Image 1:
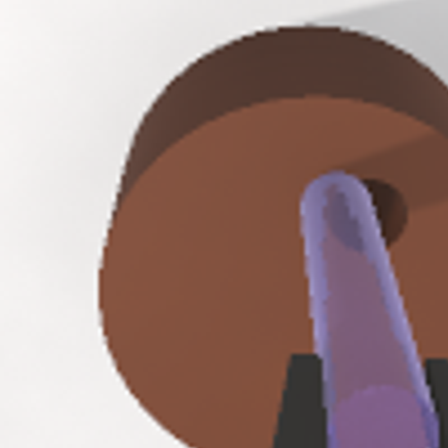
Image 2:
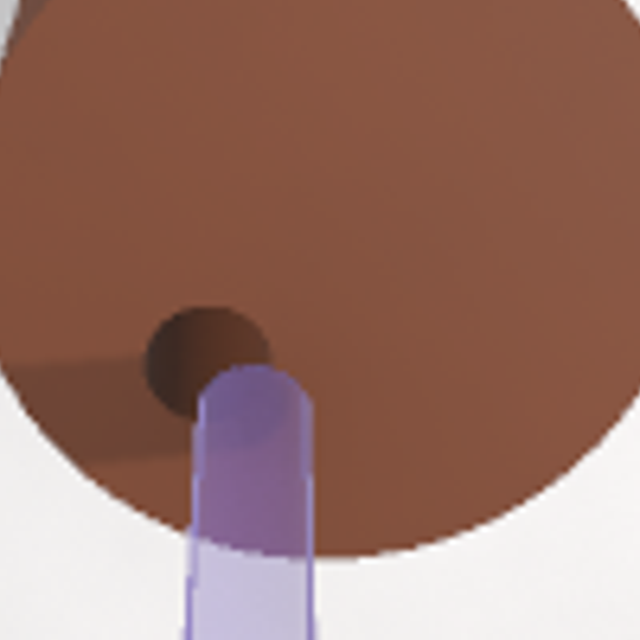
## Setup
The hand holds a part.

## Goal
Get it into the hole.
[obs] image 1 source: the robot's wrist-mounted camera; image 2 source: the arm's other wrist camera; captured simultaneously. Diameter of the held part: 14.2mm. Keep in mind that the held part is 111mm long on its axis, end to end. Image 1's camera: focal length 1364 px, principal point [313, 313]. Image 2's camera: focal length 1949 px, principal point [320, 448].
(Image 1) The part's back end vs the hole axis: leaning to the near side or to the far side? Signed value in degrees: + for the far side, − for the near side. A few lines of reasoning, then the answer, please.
Tip at [335, 206]
50 mm back along its center line: [351, 284]
If it were straight, that would be at [349, 320]
The difference has a component of 34.6 px to the near side
At about 5.32 px/mm, that's 34.6 / 5.32 = 6.5 mm
Its back end leans asin(6.5 / 50) = 7° that way, so its tip points to the far side
Final answer: -7

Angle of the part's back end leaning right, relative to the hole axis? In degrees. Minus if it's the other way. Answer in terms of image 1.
1

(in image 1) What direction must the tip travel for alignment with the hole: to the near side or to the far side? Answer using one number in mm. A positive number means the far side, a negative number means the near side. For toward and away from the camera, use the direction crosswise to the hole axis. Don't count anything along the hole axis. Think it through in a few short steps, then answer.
Image 1: tip at [335, 206], hole at [368, 216]
Image 2: tip at [254, 408], hole at [208, 364]
Let g be the gap along the axis, d the offset away from image 1's camera, and s the offset to the right in image 1
s ≈ -6.2 mm
In image 1 it looks -3.1 mm out along the axis: 0.4 g + 0.92 d + 0.03 s = -3.1
In image 2 it looks 5.6 mm out along the axis: 0.42 g - 0.9 d - 0.1 s = 5.6
Solving: g = 2.6 mm, d = -4.3 mm
Final answer: 4.3

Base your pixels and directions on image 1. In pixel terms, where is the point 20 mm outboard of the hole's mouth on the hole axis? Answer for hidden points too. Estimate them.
[375, 257]

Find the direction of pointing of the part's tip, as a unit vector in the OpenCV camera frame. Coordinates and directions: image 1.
[-0.04, -0.34, 0.94]

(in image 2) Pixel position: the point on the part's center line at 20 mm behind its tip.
[252, 502]

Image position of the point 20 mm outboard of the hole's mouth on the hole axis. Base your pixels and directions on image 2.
[209, 436]

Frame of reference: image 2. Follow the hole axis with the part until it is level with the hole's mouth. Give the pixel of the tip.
[253, 400]

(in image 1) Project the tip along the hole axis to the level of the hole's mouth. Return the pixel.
[335, 201]

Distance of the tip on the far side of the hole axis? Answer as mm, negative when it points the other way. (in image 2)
5.2

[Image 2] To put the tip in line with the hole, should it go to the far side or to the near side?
near side

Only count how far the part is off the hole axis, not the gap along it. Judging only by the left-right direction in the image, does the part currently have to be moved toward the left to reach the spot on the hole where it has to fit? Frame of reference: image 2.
Yes
